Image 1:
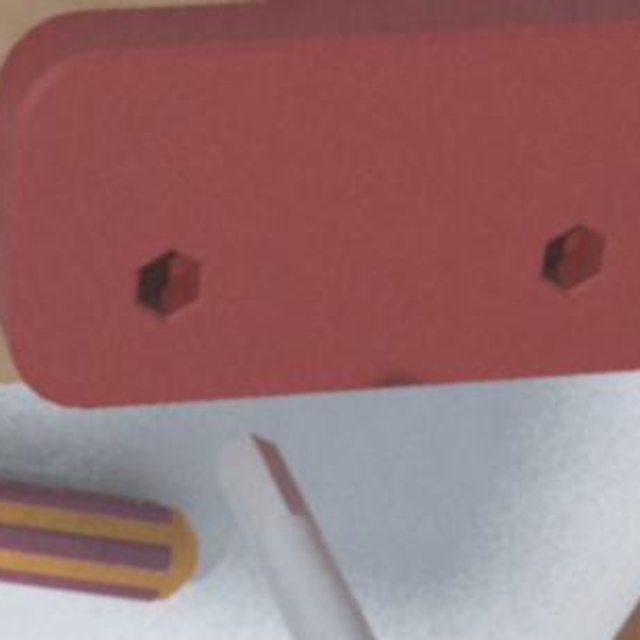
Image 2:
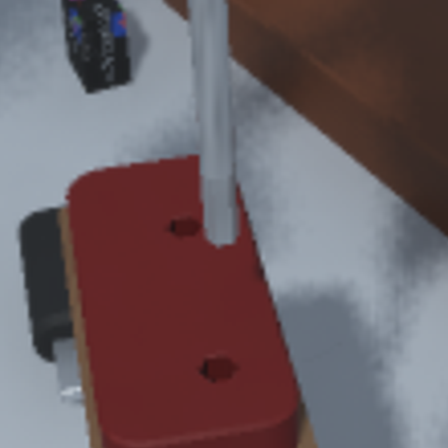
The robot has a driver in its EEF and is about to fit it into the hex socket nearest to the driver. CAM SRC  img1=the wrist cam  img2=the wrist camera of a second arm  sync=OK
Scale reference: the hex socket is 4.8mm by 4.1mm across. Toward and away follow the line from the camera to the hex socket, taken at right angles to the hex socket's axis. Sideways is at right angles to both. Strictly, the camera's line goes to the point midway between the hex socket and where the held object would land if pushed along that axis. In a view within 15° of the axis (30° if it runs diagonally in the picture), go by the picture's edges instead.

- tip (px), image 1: [245, 459]
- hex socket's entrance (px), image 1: [170, 286]
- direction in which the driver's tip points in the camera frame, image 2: [0.00, 0.75, 0.66]
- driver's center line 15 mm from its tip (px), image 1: [310, 593]
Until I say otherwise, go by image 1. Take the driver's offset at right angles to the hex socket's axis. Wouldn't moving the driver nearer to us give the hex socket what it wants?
Yes
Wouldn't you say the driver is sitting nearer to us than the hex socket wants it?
No
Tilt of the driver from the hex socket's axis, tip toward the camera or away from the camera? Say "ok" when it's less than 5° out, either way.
ok
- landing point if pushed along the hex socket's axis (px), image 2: [230, 364]
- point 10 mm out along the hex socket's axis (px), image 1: [204, 352]
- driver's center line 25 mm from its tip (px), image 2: [210, 54]
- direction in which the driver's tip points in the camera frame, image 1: [-0.11, -0.58, 0.80]
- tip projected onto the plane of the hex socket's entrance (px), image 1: [170, 307]
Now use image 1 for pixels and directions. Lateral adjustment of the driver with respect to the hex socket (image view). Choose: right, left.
Right
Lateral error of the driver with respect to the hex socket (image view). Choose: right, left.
Left
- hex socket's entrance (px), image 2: [218, 367]
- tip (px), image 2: [222, 237]
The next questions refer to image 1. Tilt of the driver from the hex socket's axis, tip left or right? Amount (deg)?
0°
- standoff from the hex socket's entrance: 21.1 mm
